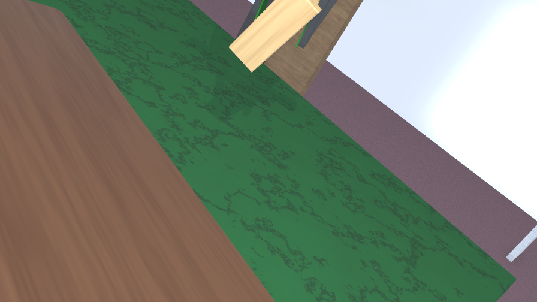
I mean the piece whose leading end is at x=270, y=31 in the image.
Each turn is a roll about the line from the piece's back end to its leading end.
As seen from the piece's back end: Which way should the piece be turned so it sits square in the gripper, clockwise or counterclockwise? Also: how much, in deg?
Clockwise, 19°
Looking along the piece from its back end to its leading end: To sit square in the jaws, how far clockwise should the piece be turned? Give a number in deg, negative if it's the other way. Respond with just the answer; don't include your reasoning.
19
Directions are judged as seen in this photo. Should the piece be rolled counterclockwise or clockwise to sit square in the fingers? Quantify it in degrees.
Counterclockwise, 19°
